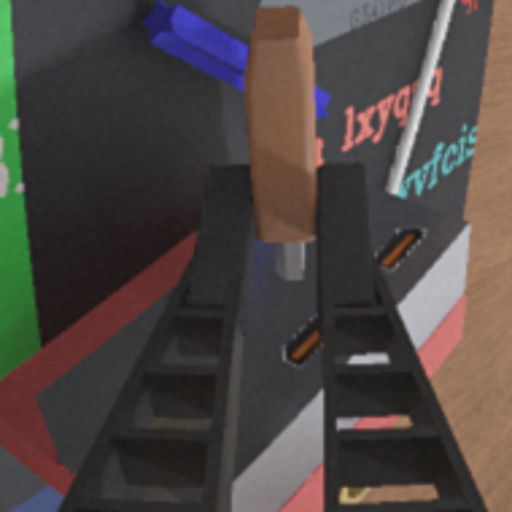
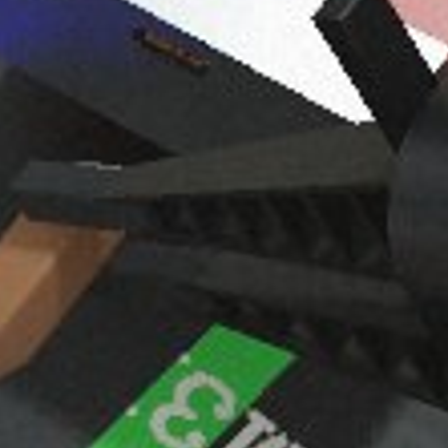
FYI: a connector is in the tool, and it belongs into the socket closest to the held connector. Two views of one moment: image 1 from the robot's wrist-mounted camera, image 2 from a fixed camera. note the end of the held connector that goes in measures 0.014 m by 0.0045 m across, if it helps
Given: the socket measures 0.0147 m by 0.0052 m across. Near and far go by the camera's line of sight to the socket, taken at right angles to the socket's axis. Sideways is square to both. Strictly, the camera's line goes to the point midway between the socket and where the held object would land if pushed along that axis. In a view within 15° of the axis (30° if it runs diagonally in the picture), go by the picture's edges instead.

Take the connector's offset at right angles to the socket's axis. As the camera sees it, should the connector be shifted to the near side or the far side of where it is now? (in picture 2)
the far side
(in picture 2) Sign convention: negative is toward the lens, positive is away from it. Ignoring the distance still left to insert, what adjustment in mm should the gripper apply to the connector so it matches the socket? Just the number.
2.6
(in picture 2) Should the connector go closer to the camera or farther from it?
Farther
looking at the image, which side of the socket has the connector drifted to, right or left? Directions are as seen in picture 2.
right
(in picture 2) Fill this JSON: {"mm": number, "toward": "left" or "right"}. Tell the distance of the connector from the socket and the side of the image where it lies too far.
{"mm": 4.9, "toward": "right"}
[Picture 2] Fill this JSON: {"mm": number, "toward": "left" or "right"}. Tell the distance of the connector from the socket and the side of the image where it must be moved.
{"mm": 4.9, "toward": "left"}
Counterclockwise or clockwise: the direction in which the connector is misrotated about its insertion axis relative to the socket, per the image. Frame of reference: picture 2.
counterclockwise
